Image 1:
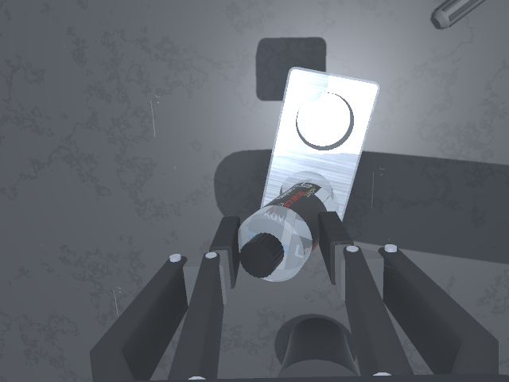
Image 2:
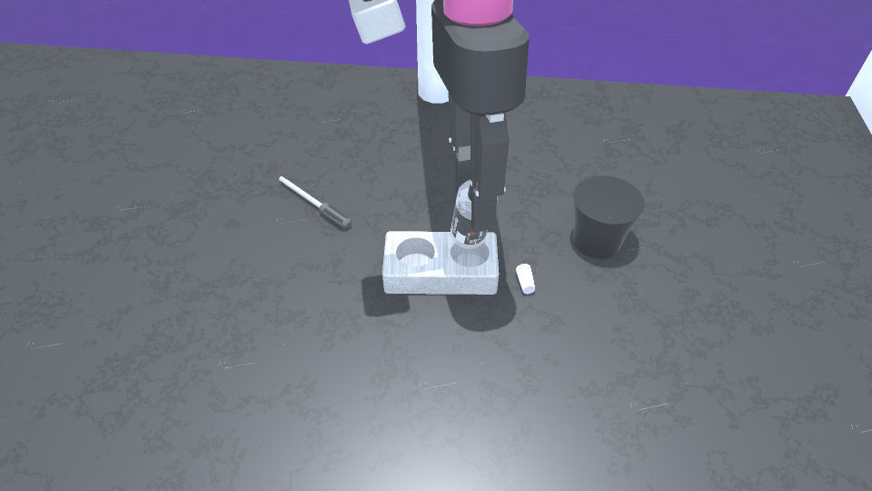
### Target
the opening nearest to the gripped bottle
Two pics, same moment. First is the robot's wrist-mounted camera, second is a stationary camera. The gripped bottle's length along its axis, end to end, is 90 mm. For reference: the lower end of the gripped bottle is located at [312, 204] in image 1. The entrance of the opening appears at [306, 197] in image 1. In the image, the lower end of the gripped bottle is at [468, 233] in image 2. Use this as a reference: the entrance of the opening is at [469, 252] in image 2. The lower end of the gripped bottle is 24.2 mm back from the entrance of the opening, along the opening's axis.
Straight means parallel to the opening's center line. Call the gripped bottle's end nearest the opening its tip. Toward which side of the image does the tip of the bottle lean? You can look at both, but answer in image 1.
Right
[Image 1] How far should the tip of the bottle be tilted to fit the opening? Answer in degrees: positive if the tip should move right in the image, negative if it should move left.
-17°
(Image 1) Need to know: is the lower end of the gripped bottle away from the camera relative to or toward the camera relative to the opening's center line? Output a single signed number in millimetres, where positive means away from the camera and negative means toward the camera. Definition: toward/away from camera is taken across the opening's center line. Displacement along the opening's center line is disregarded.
-1.8
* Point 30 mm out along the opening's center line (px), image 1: [305, 209]
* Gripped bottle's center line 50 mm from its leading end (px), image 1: [287, 230]
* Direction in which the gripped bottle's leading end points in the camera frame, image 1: [0.44, -0.26, 0.86]
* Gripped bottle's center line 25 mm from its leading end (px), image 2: [470, 222]
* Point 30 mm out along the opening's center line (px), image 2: [471, 232]
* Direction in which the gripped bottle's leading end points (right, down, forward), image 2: [-0.08, 0.42, 0.90]
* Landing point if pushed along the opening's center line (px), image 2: [467, 249]
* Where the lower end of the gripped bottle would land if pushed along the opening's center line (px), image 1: [312, 195]
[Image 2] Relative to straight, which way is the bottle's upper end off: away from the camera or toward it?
Its upper end is off toward the camera.
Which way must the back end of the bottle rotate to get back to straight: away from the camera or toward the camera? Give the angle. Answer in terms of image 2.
Away from the camera, 16°
